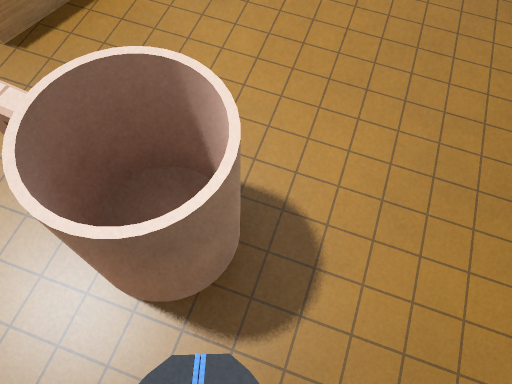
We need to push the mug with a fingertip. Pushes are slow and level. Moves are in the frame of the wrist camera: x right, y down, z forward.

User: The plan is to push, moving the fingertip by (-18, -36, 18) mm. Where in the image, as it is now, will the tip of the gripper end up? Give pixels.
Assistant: (154, 233)

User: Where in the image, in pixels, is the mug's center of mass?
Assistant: (140, 190)

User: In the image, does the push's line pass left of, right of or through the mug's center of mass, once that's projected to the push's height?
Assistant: Through it

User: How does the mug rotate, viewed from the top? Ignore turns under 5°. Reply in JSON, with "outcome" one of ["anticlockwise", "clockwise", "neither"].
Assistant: {"outcome": "neither"}
